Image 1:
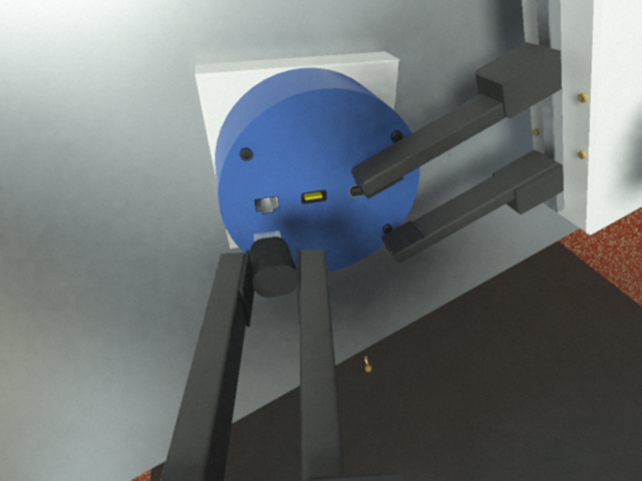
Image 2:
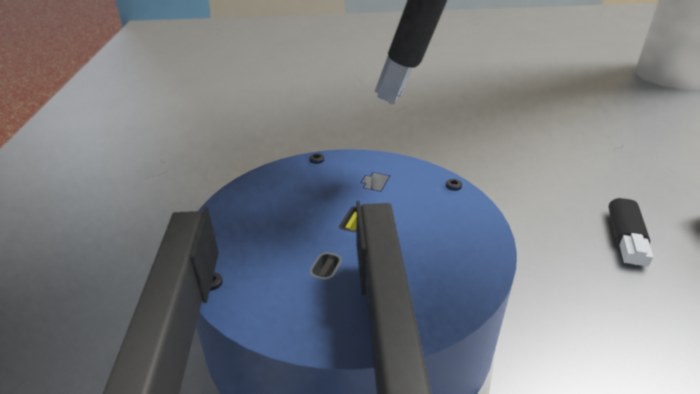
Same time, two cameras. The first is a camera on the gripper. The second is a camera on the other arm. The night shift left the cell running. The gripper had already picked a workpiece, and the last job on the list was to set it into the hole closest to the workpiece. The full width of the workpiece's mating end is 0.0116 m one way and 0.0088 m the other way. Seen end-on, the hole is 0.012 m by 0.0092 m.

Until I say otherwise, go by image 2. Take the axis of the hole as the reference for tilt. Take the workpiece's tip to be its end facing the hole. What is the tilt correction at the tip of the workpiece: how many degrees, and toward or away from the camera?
2.4° toward the camera
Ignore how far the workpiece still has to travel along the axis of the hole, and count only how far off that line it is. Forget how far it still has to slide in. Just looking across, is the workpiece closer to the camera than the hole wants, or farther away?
farther away
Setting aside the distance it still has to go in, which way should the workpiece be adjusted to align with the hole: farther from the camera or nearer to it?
Nearer
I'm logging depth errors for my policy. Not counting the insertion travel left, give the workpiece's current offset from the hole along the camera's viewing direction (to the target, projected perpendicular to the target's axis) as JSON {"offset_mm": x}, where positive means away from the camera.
{"offset_mm": 3.9}
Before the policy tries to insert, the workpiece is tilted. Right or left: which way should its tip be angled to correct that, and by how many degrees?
Right, 17.8 degrees
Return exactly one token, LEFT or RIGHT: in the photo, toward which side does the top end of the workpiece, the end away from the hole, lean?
RIGHT
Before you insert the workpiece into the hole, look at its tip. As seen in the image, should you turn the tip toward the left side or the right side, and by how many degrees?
The right side, 17.8 degrees
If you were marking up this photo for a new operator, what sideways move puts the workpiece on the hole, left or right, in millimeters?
Left, 3.7 mm
